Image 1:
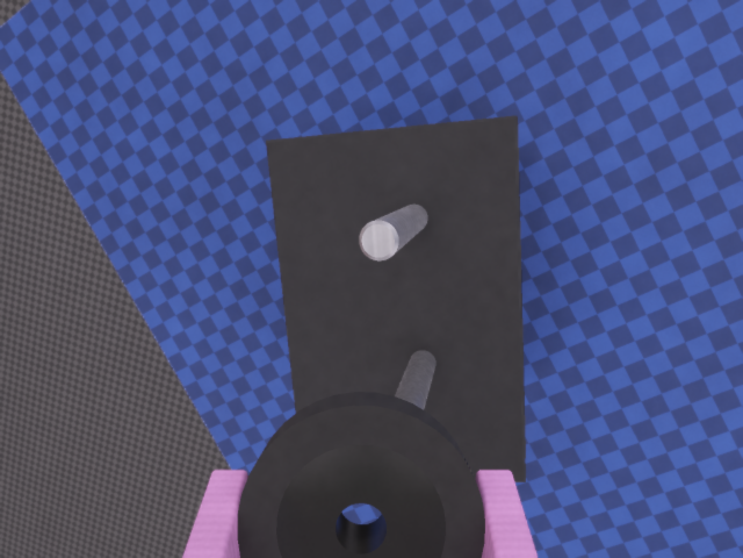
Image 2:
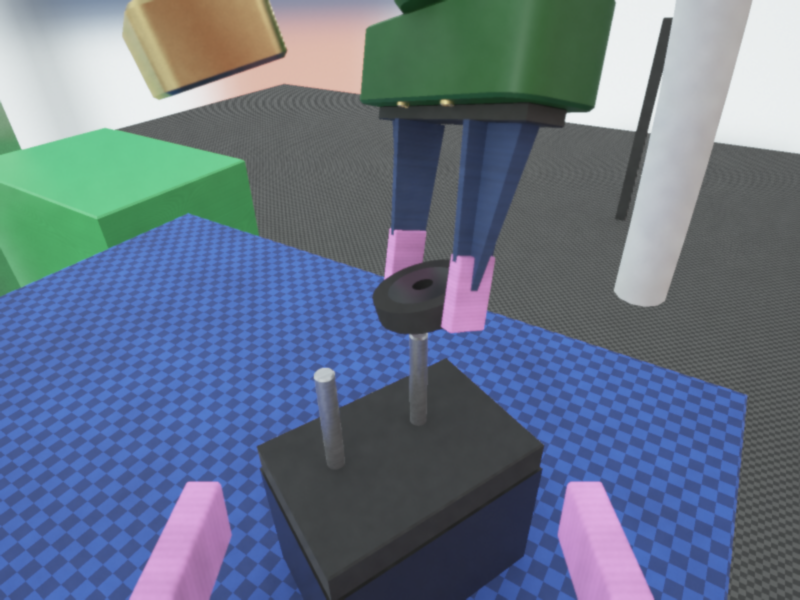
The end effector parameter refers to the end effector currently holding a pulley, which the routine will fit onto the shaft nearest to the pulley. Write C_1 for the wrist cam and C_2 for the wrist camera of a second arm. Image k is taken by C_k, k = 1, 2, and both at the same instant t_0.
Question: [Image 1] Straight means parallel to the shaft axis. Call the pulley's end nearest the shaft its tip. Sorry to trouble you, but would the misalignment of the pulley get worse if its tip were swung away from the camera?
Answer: Yes

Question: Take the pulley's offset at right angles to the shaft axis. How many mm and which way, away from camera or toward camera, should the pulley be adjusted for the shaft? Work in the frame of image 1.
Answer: 4.1 mm toward the camera.

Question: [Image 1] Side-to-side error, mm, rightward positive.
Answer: -2.5 mm

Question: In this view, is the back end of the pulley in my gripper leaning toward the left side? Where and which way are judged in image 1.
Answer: No
